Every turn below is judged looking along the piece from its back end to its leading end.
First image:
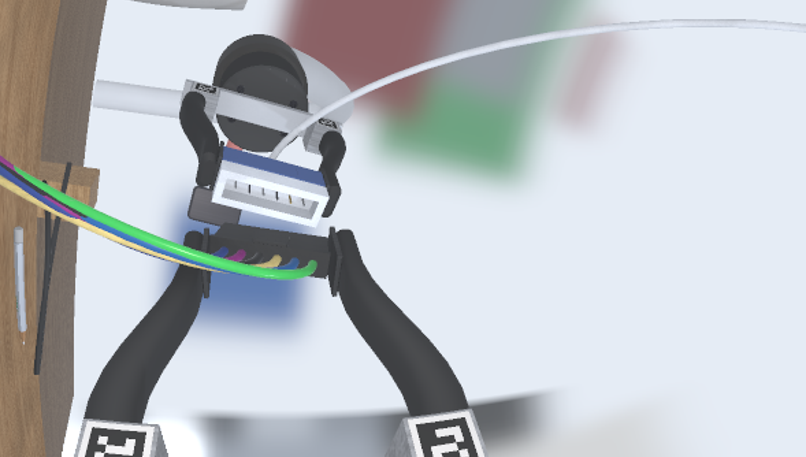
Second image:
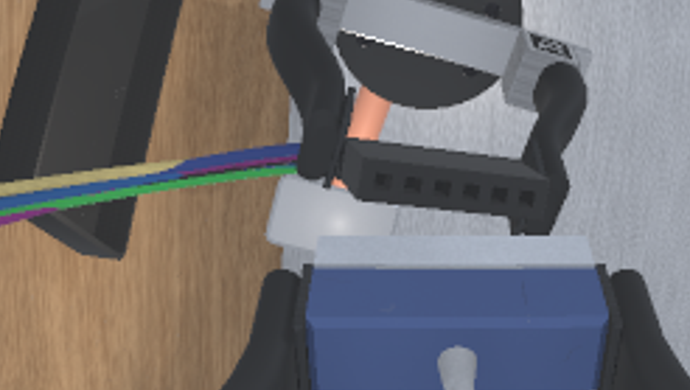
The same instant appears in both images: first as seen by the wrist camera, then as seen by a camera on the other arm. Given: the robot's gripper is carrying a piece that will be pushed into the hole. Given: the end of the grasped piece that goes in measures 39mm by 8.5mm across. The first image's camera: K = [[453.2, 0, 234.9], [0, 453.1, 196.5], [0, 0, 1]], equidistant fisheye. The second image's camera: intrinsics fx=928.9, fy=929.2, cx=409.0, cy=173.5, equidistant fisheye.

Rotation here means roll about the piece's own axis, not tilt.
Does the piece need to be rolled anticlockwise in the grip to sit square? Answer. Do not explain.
yes
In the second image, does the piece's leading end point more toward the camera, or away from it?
toward
